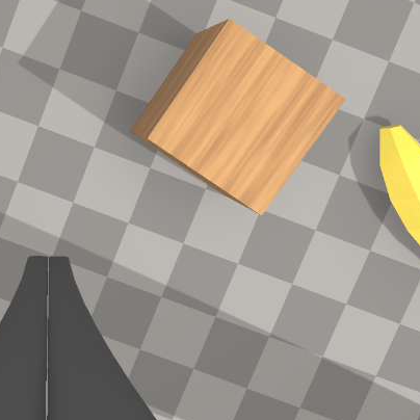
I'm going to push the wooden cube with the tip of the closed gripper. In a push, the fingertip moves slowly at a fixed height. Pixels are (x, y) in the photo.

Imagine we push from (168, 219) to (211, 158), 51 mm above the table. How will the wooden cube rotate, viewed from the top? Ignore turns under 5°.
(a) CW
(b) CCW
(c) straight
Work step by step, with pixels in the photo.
In the photo, it goes mostly up.
The center of mass is at (226, 116). Projected to the push's height, it's at (240, 118).
The push's line passes through the center of mass.
Pushing up, through the center of mass, slides it with almost no turn.
Answer: c
